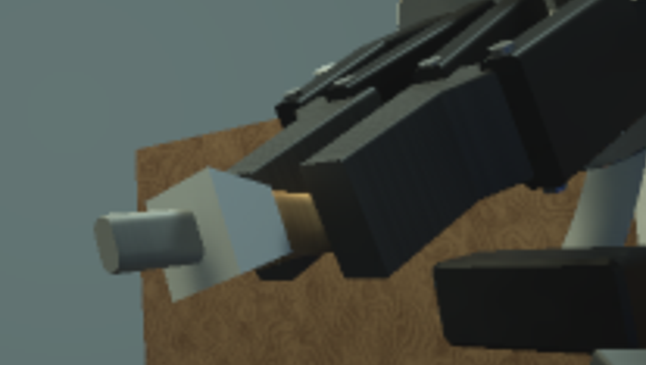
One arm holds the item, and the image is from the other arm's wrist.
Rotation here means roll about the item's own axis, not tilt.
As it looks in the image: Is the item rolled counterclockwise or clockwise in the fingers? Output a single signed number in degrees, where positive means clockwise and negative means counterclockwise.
-15

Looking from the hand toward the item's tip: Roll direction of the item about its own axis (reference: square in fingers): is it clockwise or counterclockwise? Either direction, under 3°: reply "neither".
Clockwise

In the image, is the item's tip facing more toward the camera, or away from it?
Toward

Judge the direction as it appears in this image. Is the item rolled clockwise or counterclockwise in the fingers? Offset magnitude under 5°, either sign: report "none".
Counterclockwise
